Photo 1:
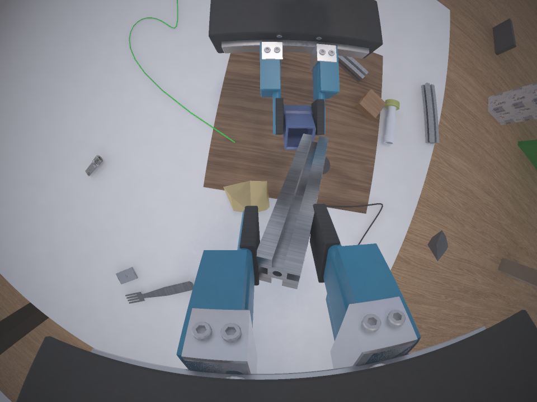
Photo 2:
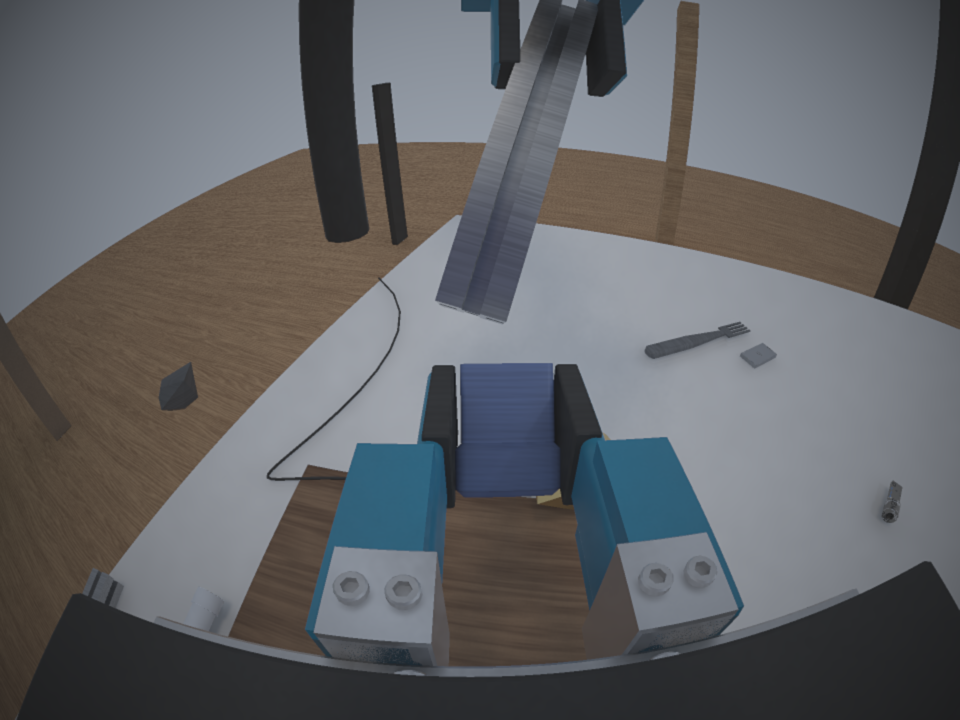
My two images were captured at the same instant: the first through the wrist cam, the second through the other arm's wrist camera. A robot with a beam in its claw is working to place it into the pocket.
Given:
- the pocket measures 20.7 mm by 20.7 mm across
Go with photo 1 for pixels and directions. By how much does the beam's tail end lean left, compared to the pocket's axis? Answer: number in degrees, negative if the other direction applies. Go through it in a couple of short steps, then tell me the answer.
Tip at (314, 146)
50 mm back along its center line: (304, 183)
If it were straight, that would be at (325, 195)
The difference has a component of 18.4 px left
At about 1.54 px/mm, that's 18.4 / 1.54 = 11.9 mm
Its tail end leans asin(11.9 / 50) = 14° that way, so its tip points right
So: 14

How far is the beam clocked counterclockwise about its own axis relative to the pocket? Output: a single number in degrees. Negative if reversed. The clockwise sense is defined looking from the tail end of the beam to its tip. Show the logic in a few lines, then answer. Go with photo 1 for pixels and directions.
Across its tip, its midline runs from (302, 144) to (326, 148)
Matched to the pocket, that would run from (302, 144) to (326, 149)
So it's rolled about 1° counterclockwise
So: 1

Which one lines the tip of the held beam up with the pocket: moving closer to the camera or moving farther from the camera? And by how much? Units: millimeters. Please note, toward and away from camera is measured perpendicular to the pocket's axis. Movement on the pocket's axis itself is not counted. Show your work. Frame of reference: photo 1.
Photo 1: tip at (314, 146), pocket at (299, 138)
Photo 2: tip at (471, 313), pocket at (504, 368)
Let g be the gap along the axis, d the offset away from photo 1's camera, and s the offset to the right in photo 1
s ≈ 10.5 mm
In photo 1 it looks 8.1 mm out along the axis: 0.63 g + 0.78 d - 0.03 s = 8.1
In photo 2 it looks 16.2 mm out along the axis: 0.99 g - 0.11 d + 0.04 s = 16.2
Solving: g = 15.7 mm, d = -1.9 mm
So: Farther, 1.9 mm

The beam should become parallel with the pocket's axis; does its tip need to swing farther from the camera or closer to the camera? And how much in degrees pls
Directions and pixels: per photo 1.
Closer, 15 degrees
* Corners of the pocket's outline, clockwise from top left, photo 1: (288, 128), (313, 129), (310, 148), (287, 147)
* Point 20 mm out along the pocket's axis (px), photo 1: (302, 154)
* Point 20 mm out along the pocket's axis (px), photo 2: (503, 303)
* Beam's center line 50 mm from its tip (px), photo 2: (519, 160)
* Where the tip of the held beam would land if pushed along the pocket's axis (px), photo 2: (471, 367)
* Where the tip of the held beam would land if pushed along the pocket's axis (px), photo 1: (311, 134)

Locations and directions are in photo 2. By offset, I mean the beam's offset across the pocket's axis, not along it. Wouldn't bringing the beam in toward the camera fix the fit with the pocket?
No

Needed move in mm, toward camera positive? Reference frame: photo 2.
-4.8 mm
